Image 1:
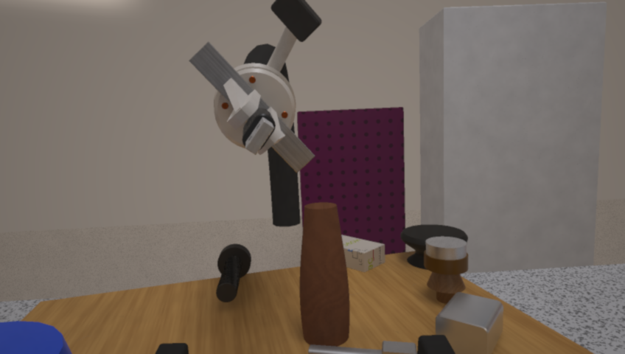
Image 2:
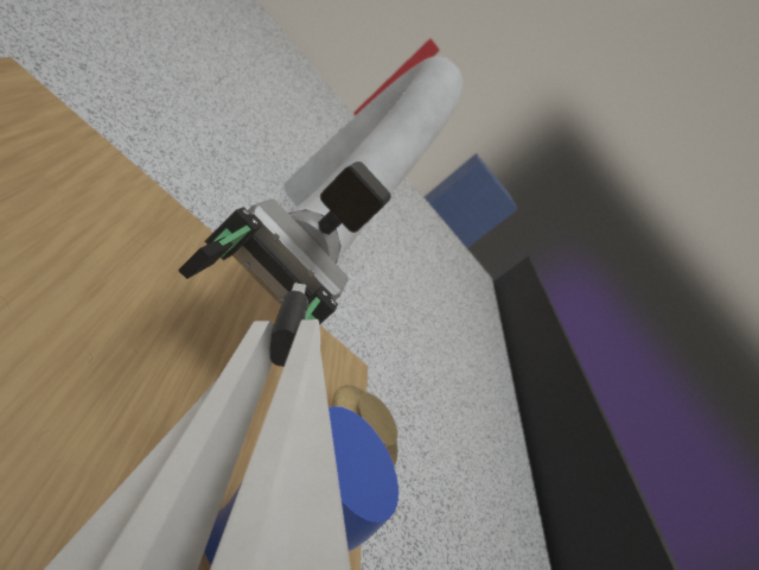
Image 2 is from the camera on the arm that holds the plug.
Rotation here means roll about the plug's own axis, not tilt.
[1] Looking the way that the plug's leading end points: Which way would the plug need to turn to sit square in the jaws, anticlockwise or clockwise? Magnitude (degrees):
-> Anticlockwise, 12°
